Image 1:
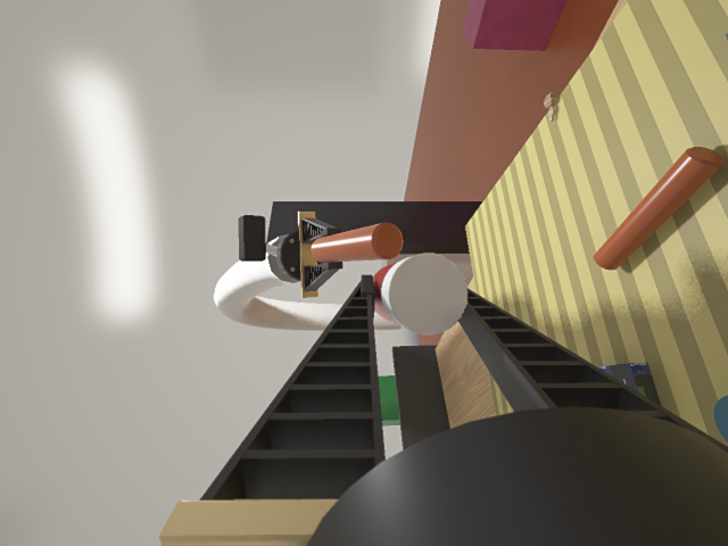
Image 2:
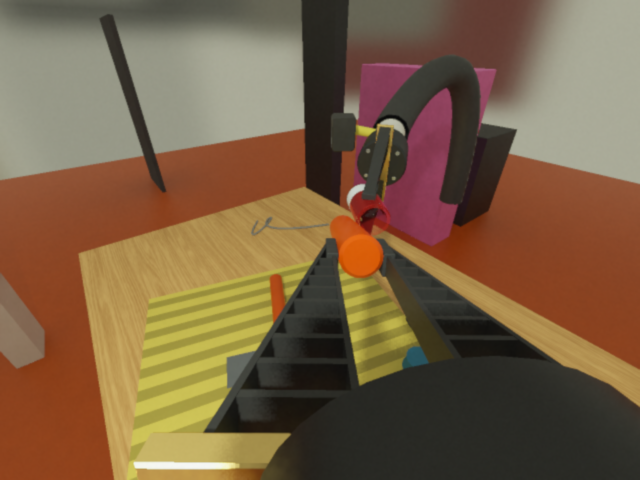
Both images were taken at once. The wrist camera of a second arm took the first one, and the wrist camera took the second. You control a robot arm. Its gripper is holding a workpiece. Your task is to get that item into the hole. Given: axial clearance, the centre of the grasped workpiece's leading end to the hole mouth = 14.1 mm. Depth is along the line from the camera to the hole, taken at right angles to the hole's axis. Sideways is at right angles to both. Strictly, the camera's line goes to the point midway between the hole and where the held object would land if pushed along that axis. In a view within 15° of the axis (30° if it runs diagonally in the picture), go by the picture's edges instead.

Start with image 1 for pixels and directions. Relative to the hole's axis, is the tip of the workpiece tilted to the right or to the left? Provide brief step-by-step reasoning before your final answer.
Tip at [389, 240]
50 mm back along its center line: [353, 245]
If it were straight, that would be at [375, 250]
The difference has a component of 22.9 px to the left
At about 1.34 px/mm, that's 22.9 / 1.34 = 17.1 mm
Its back end leans asin(17.1 / 50) = 20° that way, so its tip points to the right
=> right
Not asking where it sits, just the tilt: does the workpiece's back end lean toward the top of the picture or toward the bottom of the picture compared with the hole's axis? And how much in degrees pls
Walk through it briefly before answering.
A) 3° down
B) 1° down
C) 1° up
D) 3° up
Tip at [389, 240]
50 mm back along its center line: [353, 245]
If it were straight, that would be at [375, 250]
The difference has a component of 3.6 px toward the top of the picture
At about 1.34 px/mm, that's 3.6 / 1.34 = 2.7 mm
Its back end leans asin(2.7 / 50) = 3° that way, so its tip points toward the bottom of the picture
=> D
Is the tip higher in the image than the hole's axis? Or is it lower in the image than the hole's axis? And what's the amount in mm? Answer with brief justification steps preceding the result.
Tip at [389, 240], hole at [397, 292]
Gap along the axis ≈ 14.1 mm
Pushed straight in, it lands at [394, 237]
Its miss has a component of 55.4 px toward the top of the picture
Scale that way ≈ 1.78 px/mm
Offset = 55.4 / 1.78 = 31.1 mm
=> 31.1 mm higher
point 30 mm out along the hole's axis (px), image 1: [386, 292]
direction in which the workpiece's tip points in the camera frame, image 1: [0.46, 0.01, -0.89]
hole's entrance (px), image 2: [373, 220]
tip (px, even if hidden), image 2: [342, 227]
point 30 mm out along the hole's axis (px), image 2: [381, 236]
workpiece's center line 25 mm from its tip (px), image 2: [345, 231]
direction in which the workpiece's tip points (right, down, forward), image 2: [-0.01, -0.17, 0.99]
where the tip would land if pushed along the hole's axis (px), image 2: [340, 220]
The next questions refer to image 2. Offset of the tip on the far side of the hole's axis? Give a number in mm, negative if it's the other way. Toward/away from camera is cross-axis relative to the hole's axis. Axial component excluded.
-13.3
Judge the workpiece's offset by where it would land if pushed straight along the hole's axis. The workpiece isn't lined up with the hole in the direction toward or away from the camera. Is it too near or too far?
Too near
